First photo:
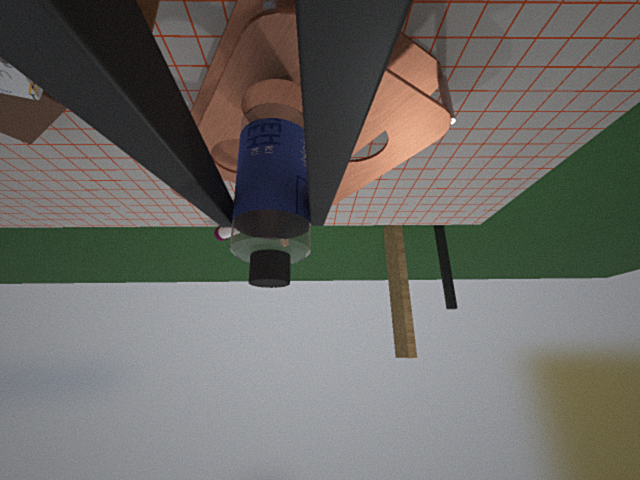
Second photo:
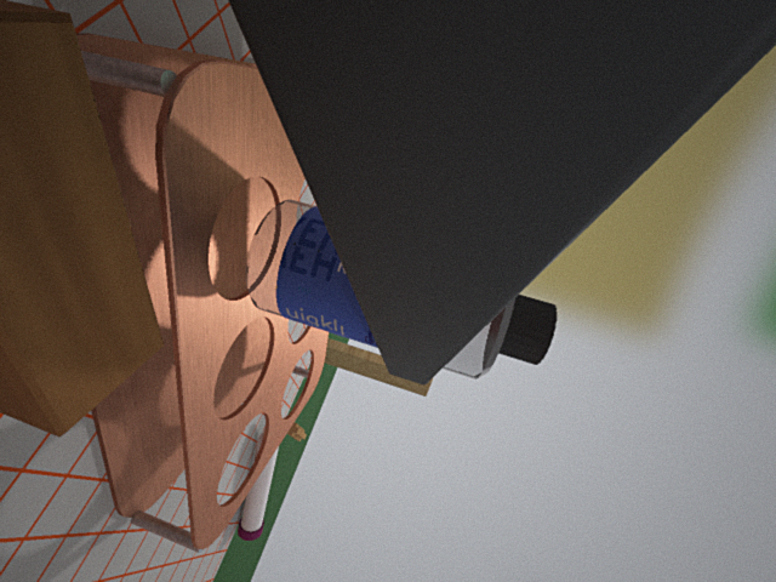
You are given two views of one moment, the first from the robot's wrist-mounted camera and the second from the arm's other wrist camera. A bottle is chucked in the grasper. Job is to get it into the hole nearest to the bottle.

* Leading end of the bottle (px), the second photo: (274, 254)
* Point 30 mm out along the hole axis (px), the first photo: (278, 160)
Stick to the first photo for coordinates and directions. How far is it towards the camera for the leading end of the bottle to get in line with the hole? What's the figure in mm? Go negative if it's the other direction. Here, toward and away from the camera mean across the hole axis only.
+1
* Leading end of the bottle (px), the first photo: (276, 125)
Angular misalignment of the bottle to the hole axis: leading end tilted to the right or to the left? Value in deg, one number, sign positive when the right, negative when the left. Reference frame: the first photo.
0
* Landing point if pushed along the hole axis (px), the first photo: (276, 111)
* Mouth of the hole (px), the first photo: (279, 110)
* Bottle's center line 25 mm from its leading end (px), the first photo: (274, 168)
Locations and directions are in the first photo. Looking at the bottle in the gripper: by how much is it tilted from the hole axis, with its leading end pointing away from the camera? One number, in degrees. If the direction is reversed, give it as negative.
0
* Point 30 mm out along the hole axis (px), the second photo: (342, 267)
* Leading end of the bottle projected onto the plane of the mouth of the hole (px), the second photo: (248, 246)
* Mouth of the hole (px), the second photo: (250, 240)
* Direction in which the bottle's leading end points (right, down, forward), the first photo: [-0.01, -0.94, 0.35]
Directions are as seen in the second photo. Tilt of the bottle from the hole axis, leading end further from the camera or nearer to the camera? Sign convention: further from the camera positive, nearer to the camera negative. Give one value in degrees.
0
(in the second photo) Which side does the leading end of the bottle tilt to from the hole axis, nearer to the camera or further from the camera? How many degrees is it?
0°
